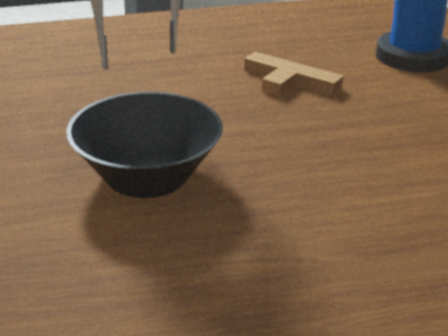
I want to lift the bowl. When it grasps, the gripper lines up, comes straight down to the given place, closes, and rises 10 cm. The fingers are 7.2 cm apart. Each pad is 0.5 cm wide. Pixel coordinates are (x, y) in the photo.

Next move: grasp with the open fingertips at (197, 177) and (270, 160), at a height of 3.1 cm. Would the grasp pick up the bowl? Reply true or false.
false
